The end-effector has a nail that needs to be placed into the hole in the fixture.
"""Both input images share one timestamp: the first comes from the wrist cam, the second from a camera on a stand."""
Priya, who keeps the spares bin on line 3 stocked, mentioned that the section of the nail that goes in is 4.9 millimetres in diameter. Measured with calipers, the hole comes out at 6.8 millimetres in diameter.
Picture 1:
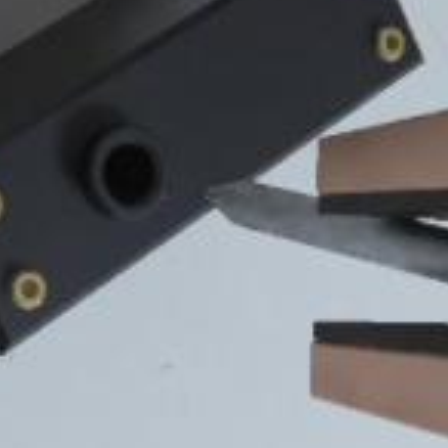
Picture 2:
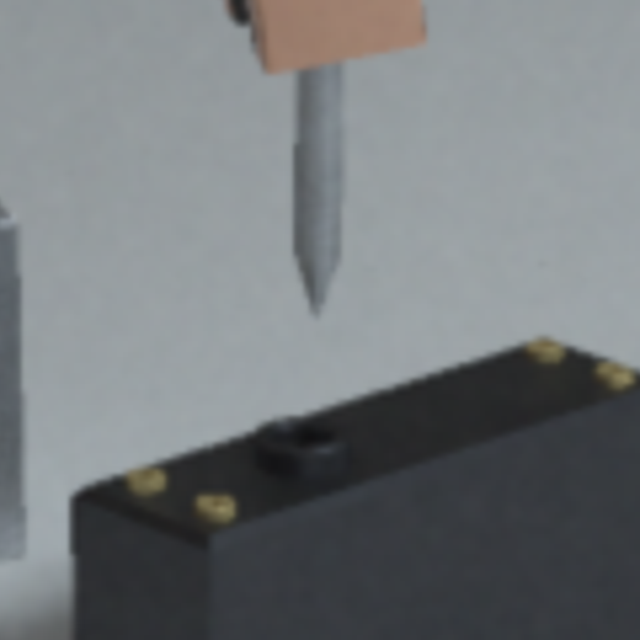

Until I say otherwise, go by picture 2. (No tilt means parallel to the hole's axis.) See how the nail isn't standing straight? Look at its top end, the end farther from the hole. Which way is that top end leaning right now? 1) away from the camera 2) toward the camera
2

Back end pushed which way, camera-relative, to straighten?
Away from the camera.

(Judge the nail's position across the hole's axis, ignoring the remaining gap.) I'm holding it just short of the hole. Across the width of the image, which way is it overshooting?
To the right.

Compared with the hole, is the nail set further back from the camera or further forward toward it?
Further forward

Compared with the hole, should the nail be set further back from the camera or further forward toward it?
Further back

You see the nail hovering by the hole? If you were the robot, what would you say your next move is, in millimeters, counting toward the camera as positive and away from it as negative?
-2.2 mm
